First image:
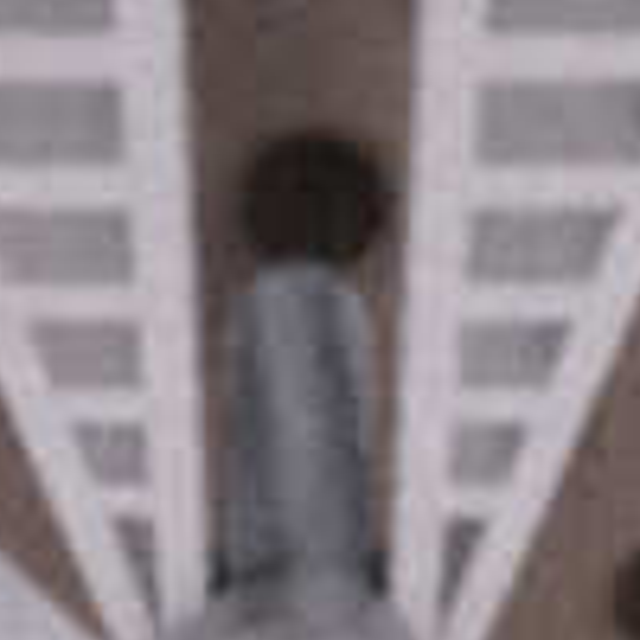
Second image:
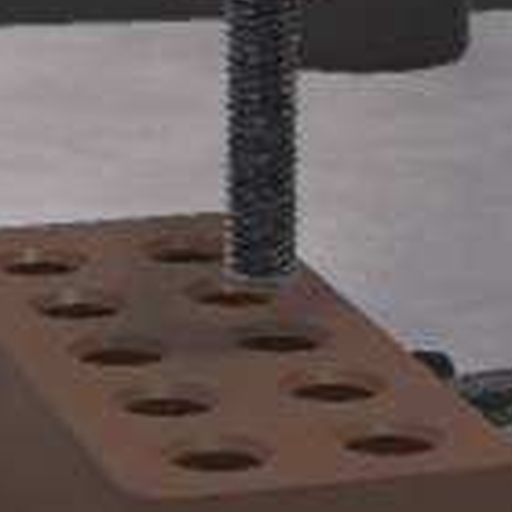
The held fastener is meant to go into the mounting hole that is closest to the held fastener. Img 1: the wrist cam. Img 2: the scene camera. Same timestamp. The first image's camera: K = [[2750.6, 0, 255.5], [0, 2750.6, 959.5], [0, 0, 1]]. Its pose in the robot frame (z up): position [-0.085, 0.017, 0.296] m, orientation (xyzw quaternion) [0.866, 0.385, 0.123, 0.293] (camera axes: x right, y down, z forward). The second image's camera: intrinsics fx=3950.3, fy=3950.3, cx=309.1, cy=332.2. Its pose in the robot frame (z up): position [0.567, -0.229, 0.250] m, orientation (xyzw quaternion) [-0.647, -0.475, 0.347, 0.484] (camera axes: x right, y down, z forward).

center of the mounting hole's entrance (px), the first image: [312, 213]
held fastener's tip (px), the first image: [298, 327]
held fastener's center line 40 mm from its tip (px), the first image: [298, 558]
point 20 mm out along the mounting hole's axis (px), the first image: [313, 308]
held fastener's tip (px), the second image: [260, 274]
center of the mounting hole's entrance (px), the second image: [281, 336]
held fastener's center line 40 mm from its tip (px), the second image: [261, 29]
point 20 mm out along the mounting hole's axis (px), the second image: [282, 216]
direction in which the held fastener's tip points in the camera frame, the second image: [-0.01, 0.95, 0.30]
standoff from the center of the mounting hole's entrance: 11.7 mm
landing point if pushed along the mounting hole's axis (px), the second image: [260, 344]
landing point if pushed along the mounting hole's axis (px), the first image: [298, 271]
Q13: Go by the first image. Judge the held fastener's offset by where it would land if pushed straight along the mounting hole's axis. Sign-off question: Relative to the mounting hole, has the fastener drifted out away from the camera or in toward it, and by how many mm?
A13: Out away from the camera, 5.4 mm
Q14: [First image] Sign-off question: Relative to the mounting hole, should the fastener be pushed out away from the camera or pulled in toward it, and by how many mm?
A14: In toward the camera, 5.4 mm
